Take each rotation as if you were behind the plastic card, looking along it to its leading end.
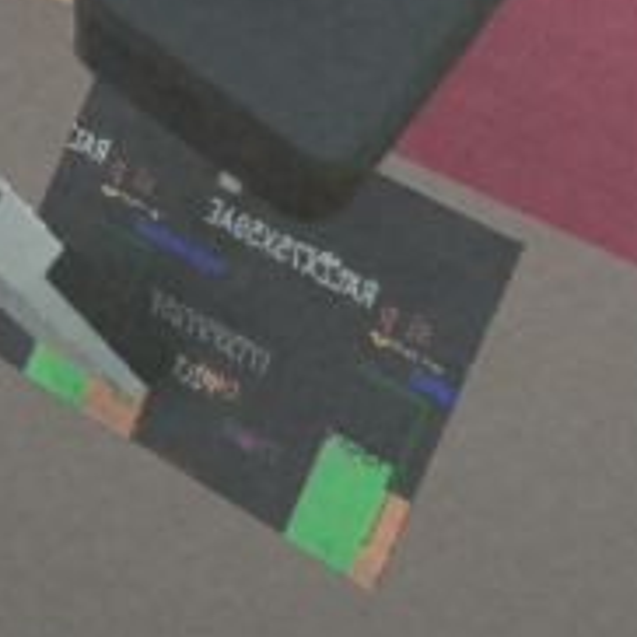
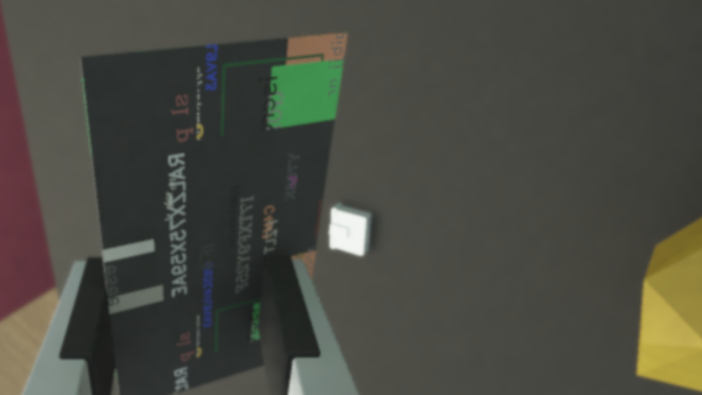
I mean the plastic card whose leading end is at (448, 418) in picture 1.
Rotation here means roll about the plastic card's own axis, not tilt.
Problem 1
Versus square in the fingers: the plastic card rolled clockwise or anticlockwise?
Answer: clockwise
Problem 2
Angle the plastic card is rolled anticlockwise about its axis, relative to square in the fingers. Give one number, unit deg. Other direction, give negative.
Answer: -23
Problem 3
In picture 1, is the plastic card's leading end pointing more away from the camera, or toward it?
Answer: toward
